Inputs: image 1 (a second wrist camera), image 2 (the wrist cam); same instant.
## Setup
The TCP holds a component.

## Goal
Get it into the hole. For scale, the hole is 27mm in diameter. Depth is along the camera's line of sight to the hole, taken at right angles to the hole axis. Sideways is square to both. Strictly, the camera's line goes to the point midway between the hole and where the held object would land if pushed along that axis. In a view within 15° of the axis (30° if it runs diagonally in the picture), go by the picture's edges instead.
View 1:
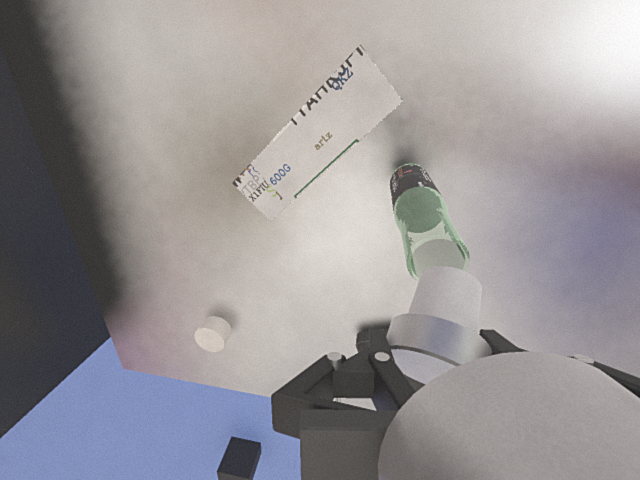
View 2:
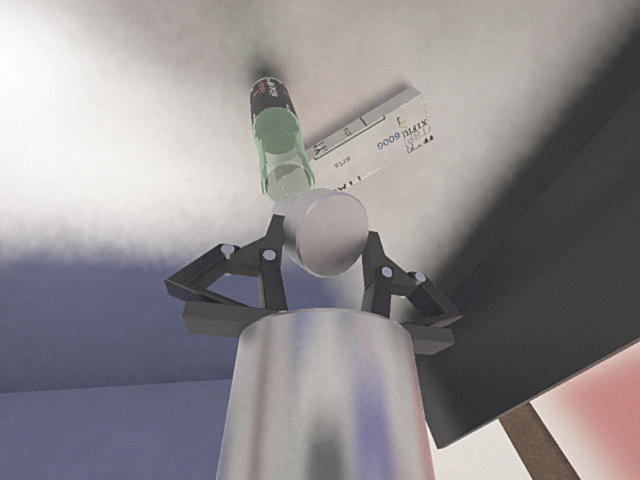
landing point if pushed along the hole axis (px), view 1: (439, 255)
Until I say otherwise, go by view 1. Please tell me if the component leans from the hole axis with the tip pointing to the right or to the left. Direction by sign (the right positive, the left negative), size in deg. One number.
+26.0
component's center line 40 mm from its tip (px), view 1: (430, 372)
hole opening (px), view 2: (288, 185)
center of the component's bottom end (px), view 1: (449, 283)
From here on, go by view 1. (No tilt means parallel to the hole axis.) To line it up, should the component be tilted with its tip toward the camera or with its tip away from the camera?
Tilt it 17.9° with its tip away from the camera.
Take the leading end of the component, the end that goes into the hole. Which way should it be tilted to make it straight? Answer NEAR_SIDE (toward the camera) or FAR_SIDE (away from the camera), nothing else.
FAR_SIDE
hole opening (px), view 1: (437, 261)
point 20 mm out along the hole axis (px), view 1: (445, 283)
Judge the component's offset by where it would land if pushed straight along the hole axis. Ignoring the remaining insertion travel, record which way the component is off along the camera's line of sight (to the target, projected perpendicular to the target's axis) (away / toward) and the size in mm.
Toward, 3.5 mm
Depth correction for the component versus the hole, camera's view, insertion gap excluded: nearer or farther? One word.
farther
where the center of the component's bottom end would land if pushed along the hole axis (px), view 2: (287, 190)
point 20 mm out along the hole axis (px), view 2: (292, 205)
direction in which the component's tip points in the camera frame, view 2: [-0.53, -0.27, 0.80]
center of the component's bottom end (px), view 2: (292, 217)
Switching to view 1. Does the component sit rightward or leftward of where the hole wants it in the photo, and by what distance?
Rightward, 1.9 mm
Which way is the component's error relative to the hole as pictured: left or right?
Right
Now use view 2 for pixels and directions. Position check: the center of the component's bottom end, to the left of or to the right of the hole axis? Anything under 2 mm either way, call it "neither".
neither
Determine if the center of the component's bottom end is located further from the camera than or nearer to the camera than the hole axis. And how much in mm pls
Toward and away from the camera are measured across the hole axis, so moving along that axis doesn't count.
further, 3.6 mm
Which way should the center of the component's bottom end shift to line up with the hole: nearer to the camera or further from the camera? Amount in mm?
nearer, 3.6 mm
